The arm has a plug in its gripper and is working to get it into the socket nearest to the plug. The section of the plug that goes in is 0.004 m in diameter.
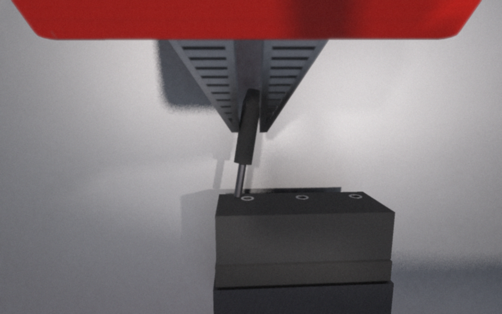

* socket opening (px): x=247, y=198
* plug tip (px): x=237, y=197
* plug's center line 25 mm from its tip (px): x=244, y=149
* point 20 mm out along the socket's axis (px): x=247, y=161
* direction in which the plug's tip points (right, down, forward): [-0.15, 0.98, 0.10]
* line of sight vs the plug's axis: 76 deg
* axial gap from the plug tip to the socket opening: 1.4 mm
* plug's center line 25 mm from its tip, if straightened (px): x=237, y=149
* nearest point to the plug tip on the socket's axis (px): x=247, y=195
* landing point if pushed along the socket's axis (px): x=237, y=200
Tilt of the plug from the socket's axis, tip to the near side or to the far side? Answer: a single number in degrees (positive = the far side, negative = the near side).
-4
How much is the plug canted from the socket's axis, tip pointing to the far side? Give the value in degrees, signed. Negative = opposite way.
-4
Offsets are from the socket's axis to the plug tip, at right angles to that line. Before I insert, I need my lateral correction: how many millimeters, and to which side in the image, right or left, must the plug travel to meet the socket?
5.2 mm, right
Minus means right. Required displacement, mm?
-5.2 mm
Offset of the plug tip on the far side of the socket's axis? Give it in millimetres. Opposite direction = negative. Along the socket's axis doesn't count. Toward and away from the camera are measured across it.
-2.5
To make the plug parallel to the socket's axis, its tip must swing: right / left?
right
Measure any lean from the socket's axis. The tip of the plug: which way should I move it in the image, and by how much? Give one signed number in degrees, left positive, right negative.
-9°
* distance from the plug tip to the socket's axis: 5.8 mm
